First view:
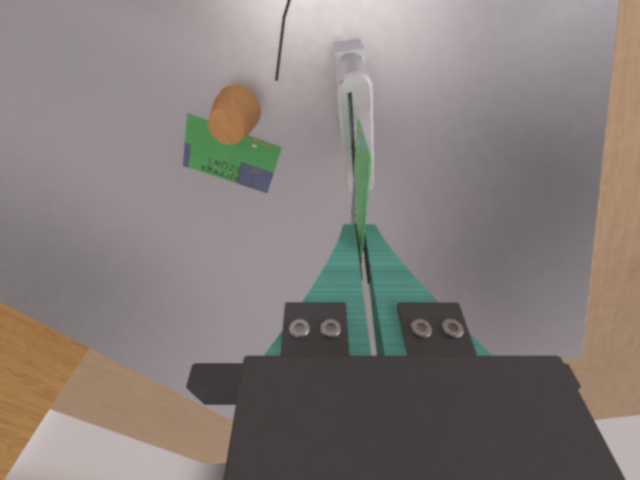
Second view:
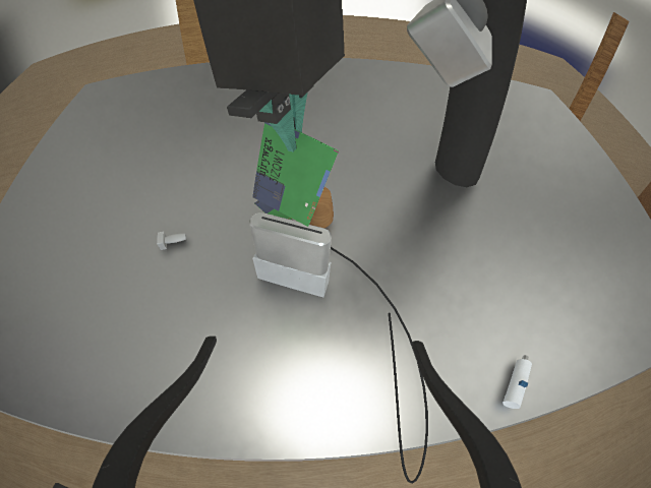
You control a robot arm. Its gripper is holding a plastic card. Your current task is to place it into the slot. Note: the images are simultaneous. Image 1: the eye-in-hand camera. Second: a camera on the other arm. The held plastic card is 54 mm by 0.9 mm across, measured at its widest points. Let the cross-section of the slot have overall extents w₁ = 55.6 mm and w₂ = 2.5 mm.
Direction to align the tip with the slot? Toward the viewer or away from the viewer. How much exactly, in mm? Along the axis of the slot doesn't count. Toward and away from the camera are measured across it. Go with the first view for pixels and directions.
Toward, 9.5 mm
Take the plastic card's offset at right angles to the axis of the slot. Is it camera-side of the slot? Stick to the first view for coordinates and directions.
No.
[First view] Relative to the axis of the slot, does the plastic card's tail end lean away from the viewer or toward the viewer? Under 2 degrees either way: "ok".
Toward
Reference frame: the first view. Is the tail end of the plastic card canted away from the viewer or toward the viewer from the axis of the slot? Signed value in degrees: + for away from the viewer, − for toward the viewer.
-13
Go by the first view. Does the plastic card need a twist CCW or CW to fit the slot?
It needs an 8° twist CCW.
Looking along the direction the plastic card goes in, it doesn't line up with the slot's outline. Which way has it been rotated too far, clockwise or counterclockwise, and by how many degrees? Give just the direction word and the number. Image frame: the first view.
clockwise 8
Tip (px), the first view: [354, 168]
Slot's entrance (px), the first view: [352, 142]
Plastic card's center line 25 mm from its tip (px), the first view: [356, 182]
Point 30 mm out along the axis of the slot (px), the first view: [356, 166]
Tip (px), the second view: [280, 211]
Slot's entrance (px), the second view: [291, 224]
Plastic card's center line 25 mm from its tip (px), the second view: [285, 192]
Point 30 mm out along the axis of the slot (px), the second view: [289, 201]
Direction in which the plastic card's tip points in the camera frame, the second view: [-0.26, 0.52, 0.81]
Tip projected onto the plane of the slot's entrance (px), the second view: [281, 222]
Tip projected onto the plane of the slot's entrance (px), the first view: [353, 157]
